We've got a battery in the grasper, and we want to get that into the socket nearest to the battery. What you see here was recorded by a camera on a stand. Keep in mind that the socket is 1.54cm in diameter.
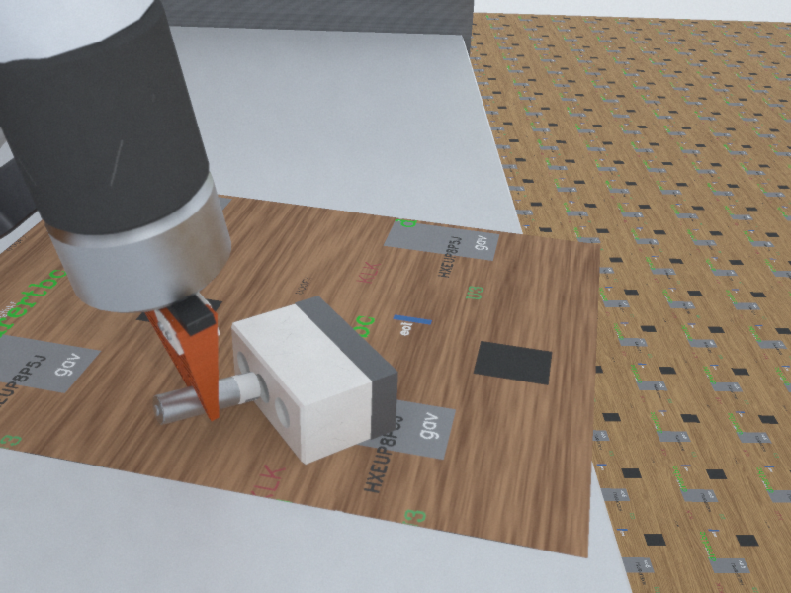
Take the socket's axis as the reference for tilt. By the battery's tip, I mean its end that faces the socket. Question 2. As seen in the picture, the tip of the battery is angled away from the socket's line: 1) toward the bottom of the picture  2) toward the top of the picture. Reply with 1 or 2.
1

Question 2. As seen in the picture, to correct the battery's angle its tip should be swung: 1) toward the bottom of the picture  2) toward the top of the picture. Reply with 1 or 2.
2

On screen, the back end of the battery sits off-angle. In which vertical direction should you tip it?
Down

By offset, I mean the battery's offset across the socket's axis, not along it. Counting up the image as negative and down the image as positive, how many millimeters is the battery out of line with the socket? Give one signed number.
-2.8 mm

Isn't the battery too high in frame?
Yes

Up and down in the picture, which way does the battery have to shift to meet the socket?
Down

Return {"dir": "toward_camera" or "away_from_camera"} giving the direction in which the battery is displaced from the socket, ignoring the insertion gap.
{"dir": "away_from_camera"}

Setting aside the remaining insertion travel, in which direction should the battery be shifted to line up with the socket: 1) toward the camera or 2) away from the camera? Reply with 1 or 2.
1

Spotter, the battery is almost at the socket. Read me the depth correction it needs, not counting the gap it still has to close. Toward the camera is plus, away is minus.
+5.7 mm

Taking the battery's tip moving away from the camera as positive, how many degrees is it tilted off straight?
5°

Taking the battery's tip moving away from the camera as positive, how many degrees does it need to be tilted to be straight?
-5°
